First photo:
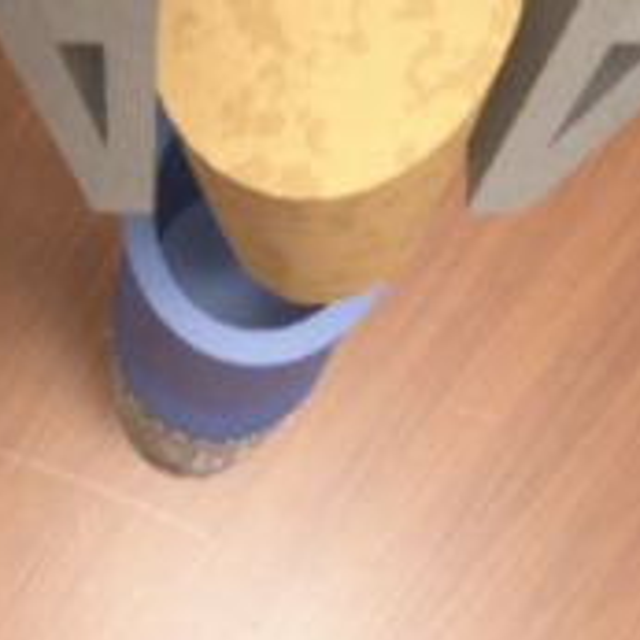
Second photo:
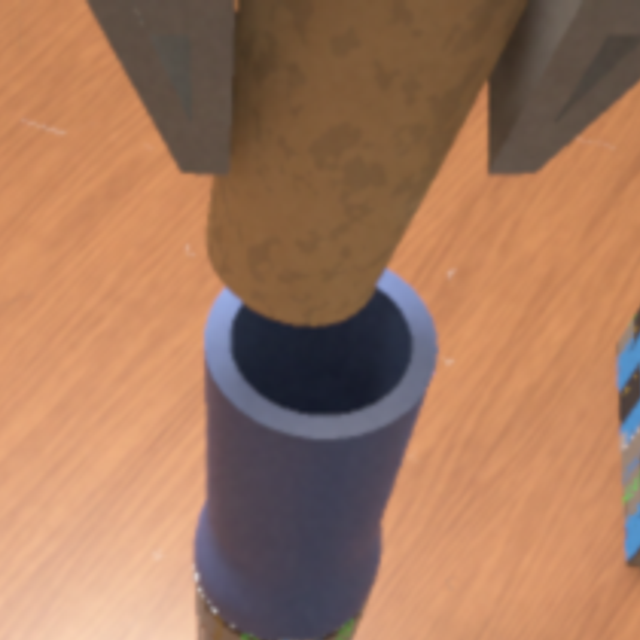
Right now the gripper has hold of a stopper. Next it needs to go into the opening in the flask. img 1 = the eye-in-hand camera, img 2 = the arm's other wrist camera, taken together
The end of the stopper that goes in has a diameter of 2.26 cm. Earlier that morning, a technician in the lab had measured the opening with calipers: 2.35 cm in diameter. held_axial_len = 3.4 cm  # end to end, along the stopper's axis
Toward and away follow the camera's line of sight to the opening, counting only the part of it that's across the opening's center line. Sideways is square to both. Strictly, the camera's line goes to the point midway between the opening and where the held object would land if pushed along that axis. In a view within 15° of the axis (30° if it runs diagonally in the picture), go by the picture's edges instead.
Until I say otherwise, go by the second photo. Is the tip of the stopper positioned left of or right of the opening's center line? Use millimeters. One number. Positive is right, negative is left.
-4.7

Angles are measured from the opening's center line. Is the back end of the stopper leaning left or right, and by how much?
Right, 10°
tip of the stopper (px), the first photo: (327, 181)
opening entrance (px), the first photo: (264, 206)
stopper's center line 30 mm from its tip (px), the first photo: (328, 14)
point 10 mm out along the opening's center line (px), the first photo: (277, 172)
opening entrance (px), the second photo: (320, 340)
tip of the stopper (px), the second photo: (293, 252)
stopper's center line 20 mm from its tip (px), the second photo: (352, 70)
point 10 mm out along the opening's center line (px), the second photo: (331, 274)
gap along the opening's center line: 11.9 mm
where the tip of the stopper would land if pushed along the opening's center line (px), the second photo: (284, 331)
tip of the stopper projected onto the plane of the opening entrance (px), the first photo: (307, 221)
